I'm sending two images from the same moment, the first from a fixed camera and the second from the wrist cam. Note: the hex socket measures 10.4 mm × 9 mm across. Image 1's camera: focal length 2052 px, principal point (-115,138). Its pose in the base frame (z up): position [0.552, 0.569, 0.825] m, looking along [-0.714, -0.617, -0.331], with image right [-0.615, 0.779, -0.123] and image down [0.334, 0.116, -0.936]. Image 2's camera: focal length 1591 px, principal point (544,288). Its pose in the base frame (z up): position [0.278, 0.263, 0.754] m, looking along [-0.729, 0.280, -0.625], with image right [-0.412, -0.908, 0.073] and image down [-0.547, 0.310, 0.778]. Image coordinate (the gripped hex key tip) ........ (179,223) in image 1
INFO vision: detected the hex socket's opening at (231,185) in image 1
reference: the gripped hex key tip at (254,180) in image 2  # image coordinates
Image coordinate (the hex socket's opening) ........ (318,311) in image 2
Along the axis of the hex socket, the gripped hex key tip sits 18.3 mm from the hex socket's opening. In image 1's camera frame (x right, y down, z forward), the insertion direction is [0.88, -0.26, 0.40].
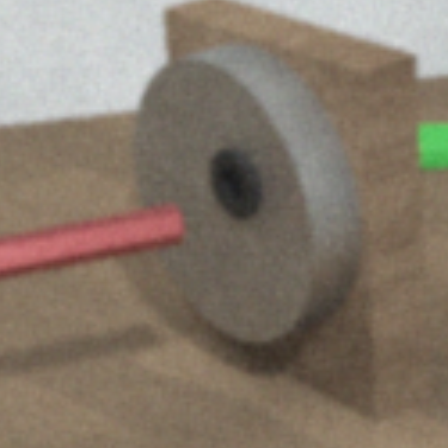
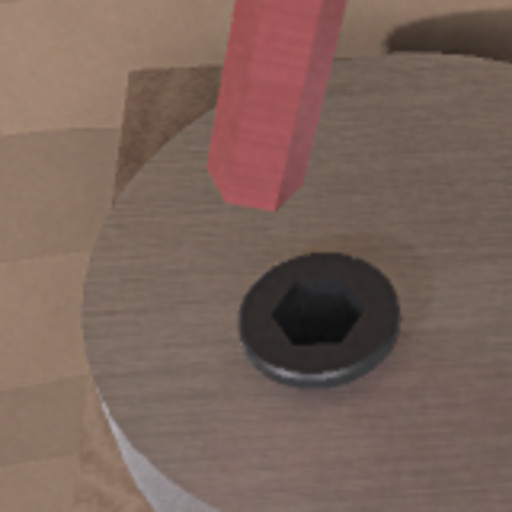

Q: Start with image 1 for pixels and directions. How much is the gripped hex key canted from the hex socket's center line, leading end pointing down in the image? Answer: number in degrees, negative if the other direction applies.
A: 7
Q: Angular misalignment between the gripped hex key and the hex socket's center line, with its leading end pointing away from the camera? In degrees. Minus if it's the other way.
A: -15
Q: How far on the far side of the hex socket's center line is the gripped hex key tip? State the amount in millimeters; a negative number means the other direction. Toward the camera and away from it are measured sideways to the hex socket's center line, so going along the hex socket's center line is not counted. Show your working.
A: Image 1: leading end at (179,223), hex socket at (231,185)
Image 2: leading end at (254,180), hex socket at (318,311)
Let g be the gap along the axis, d the offset away from image 1's camera, and s the offset downward in image 1
s ≈ 4.7 mm
In image 1 it looks 14.0 mm out along the axis: 0.84 g + 0.54 d = 14.0
In image 2 it looks -3.9 mm across the axis (right is positive): 0.96 d - 0.29 s = -3.9
Solving: g = 18.4 mm, d = -2.6 mm
So: -2.6
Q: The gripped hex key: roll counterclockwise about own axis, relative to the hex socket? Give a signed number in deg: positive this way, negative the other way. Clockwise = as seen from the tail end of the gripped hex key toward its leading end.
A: -4
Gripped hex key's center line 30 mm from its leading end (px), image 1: (54,247)
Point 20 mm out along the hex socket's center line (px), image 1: (161,208)
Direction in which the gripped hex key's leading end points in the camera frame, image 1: [0.97, -0.18, 0.15]
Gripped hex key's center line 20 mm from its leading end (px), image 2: (283,36)
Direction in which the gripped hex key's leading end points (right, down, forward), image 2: [-0.27, 0.62, 0.74]
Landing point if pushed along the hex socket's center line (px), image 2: (278,292)
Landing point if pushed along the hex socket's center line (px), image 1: (243,202)
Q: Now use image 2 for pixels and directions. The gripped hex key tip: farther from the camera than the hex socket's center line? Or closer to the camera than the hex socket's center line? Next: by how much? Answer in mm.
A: Farther, 3.8 mm
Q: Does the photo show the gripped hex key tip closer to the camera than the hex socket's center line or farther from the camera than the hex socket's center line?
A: Farther
